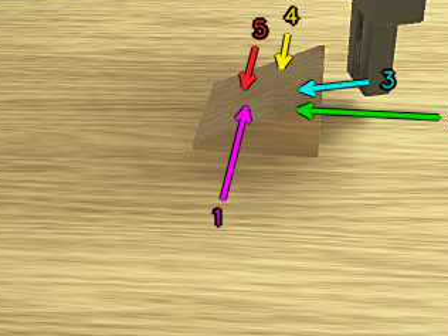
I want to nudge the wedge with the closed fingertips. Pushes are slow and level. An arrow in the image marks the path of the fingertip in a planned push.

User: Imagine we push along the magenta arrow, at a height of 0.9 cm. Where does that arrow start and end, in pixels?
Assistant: From [223, 198] to [245, 108]

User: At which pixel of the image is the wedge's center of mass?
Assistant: [276, 104]

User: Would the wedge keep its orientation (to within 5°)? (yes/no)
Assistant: no
